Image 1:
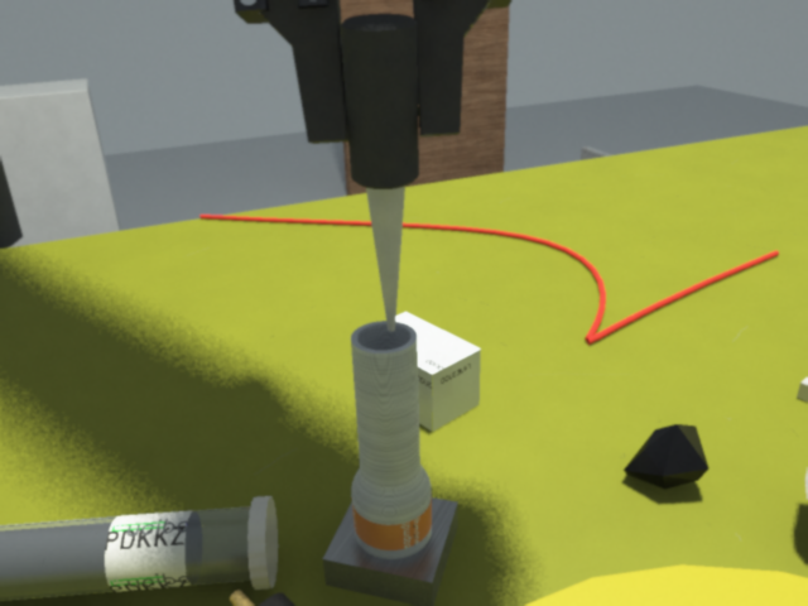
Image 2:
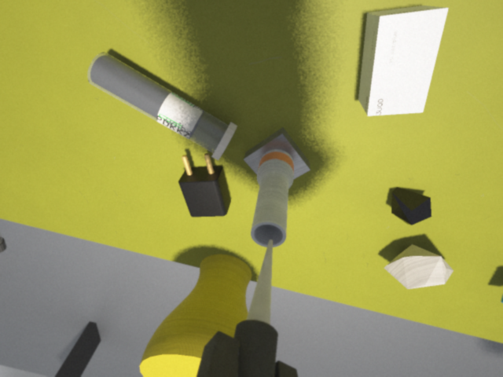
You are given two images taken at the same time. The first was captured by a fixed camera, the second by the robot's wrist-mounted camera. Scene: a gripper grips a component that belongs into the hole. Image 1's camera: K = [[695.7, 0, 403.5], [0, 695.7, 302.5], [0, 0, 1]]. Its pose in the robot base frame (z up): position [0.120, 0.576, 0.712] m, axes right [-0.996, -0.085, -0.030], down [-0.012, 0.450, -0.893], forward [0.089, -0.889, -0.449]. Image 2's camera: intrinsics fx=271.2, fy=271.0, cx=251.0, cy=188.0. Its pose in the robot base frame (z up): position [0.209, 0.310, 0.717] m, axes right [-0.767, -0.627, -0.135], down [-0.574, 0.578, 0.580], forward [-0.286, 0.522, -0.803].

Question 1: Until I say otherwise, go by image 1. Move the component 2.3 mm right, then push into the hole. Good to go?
Not yet. That move goes the wrong way. Swing the component's back end 5° farther from the camera, pivoting on its leading end. Shift the component 2.3 mm left. Then guide it straight in.
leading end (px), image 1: (391, 329)
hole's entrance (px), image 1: (383, 336)
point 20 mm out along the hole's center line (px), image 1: (380, 275)
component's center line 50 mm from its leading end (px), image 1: (384, 168)
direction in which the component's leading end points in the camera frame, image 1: [0.03, 0.85, 0.52]
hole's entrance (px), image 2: (268, 235)
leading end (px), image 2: (270, 240)
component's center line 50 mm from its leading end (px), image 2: (256, 335)
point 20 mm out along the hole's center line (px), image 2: (264, 264)
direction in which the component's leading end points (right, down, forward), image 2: [0.18, -0.63, 0.76]
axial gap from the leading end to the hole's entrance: 2.5 mm
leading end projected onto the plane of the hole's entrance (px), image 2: (271, 237)
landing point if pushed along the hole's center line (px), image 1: (391, 336)
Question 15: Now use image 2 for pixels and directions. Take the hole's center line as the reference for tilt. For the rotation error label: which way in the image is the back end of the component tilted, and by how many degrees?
Left, 2°
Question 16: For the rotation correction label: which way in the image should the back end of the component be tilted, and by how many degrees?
Right, 2°
